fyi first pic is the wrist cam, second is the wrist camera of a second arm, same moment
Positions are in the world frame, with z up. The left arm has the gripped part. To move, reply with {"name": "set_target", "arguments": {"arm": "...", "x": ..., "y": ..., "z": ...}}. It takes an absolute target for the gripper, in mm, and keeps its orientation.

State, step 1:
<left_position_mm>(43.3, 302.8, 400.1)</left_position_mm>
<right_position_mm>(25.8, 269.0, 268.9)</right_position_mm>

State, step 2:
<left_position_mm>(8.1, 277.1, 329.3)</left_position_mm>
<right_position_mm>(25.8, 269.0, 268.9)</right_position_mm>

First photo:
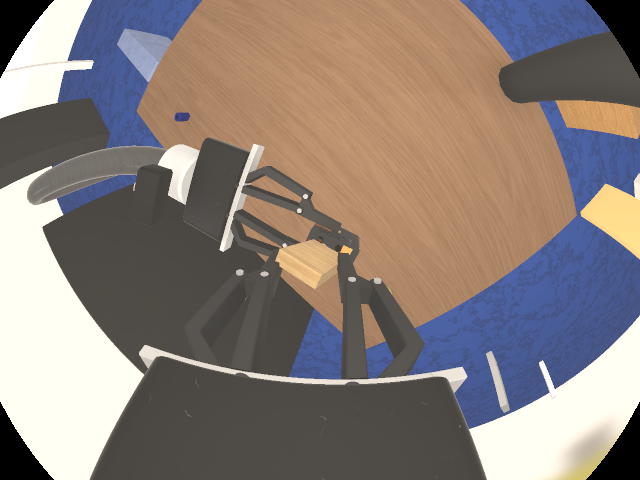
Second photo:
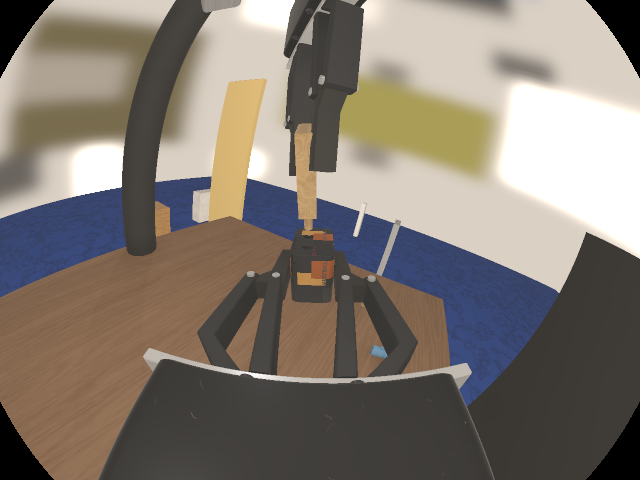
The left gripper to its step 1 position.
{"name": "set_target", "arguments": {"arm": "left", "x": 43.3, "y": 302.8, "z": 400.1}}
